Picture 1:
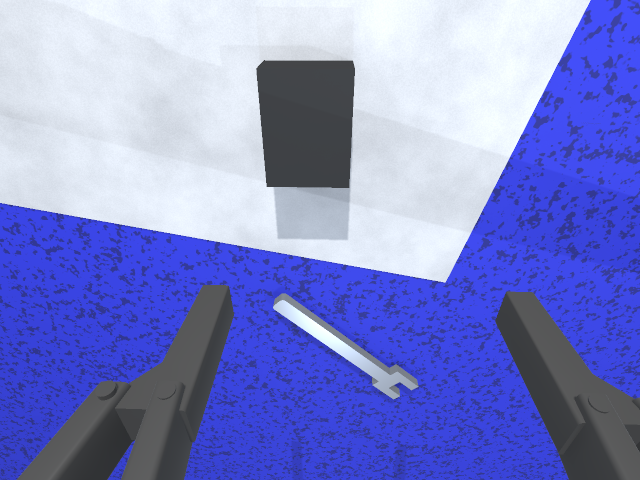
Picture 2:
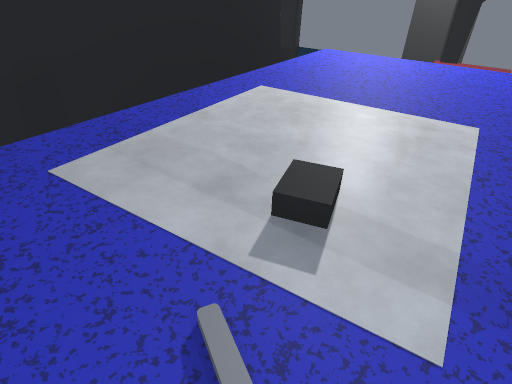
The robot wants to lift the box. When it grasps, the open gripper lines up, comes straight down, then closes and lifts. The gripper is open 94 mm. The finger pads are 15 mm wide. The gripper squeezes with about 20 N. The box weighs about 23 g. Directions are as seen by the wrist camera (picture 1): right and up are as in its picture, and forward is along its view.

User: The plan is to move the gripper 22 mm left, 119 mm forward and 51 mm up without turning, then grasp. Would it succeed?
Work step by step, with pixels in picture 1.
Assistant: Open fingertips: (240, 196) and (380, 198)
Their height above the table: 16 mm
Way in: clear.
Between the pads: nothing. They close 5 mm to the side of it.
Answer: No
